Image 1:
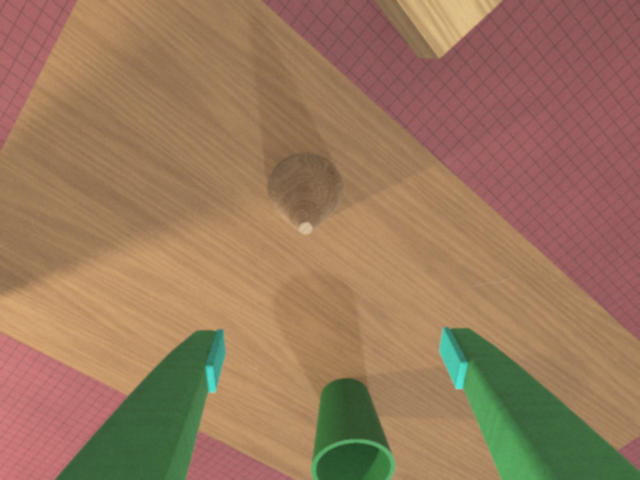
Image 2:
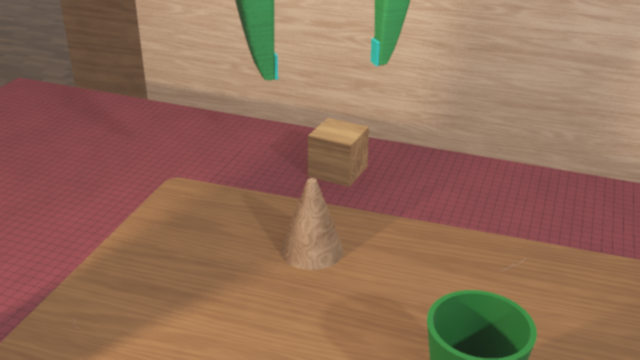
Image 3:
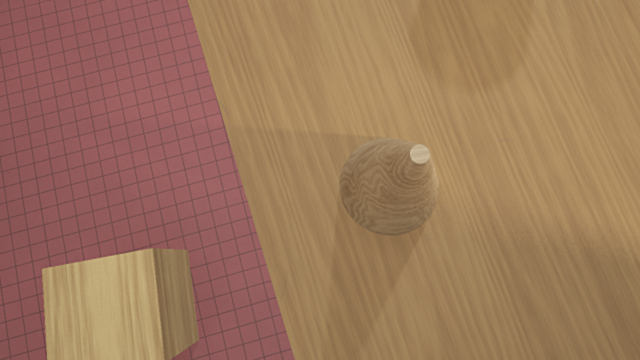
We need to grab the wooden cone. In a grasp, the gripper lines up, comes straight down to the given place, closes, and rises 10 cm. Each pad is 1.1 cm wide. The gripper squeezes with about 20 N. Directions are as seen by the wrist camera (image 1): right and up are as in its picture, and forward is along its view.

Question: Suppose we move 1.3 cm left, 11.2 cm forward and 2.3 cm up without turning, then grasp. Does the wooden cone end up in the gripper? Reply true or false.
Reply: false

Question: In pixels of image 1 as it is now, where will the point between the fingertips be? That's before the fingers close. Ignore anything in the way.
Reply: (306, 258)
